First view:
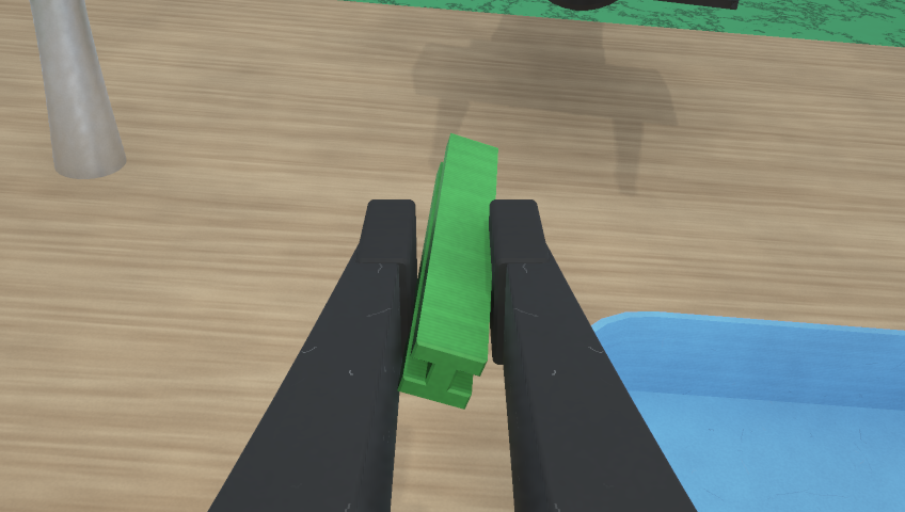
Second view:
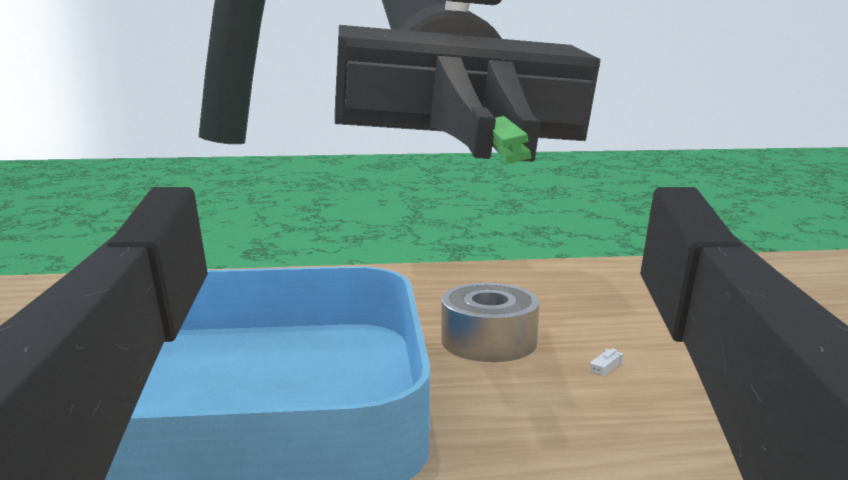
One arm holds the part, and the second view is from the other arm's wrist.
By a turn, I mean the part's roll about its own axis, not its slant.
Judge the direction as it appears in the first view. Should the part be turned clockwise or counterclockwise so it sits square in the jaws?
Counterclockwise
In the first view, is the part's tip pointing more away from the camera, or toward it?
Away
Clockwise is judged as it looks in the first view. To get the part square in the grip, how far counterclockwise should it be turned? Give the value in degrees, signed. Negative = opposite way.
17
